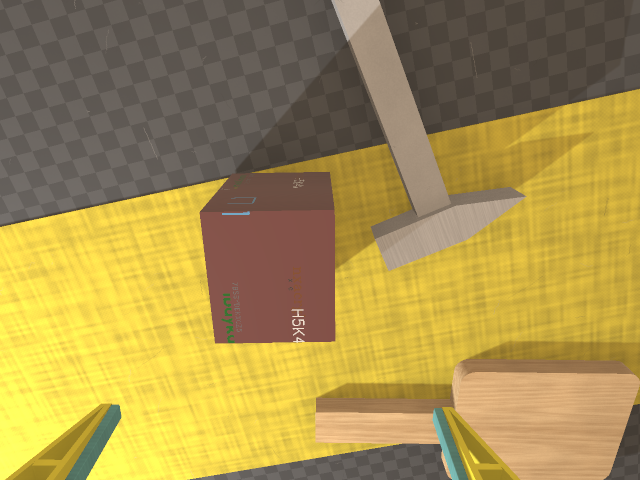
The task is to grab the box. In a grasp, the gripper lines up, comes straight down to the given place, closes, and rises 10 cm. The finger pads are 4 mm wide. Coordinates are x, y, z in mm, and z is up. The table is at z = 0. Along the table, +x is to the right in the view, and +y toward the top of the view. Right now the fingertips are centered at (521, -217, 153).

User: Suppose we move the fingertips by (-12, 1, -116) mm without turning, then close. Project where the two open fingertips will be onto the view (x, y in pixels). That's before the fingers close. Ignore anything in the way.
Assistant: (192, 245) and (353, 247)

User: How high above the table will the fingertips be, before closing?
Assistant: 38 mm

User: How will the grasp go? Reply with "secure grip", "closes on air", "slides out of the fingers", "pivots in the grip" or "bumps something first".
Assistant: secure grip

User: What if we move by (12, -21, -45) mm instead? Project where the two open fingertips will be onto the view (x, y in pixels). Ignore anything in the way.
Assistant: (213, 367) and (431, 370)

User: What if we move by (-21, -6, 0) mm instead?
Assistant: (46, 429) and (352, 432)

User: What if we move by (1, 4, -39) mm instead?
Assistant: (169, 319) and (408, 322)

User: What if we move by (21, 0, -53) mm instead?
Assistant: (237, 309) and (454, 311)
